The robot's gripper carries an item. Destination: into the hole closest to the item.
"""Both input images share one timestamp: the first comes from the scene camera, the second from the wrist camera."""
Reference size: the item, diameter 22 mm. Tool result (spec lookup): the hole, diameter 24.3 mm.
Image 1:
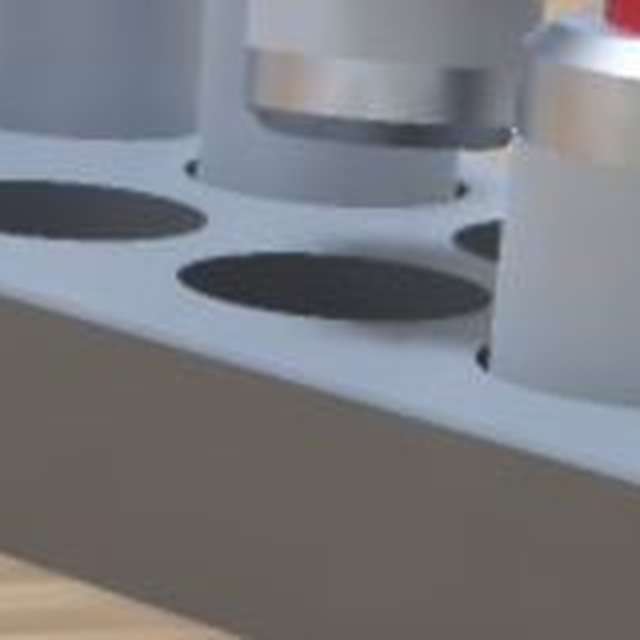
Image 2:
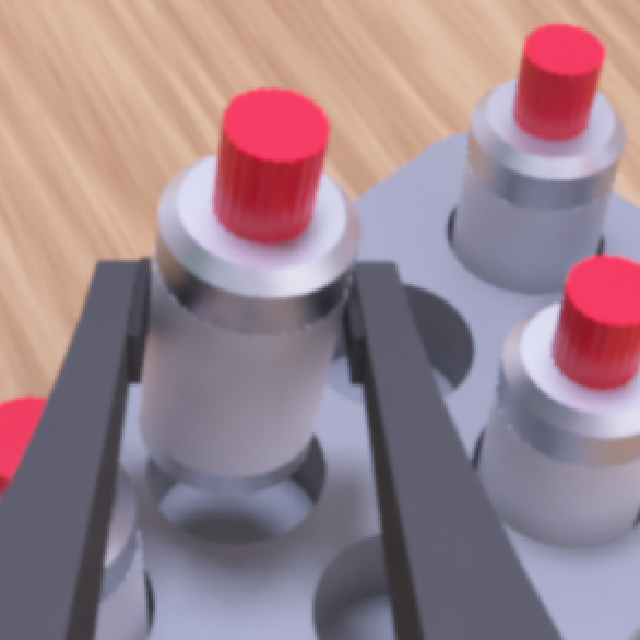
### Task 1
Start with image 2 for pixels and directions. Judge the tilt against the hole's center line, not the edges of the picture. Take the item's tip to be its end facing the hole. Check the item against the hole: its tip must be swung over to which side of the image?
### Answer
Right

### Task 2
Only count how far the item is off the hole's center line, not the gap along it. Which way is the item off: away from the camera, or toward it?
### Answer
toward

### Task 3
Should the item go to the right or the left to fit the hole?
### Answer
It should go to the right.
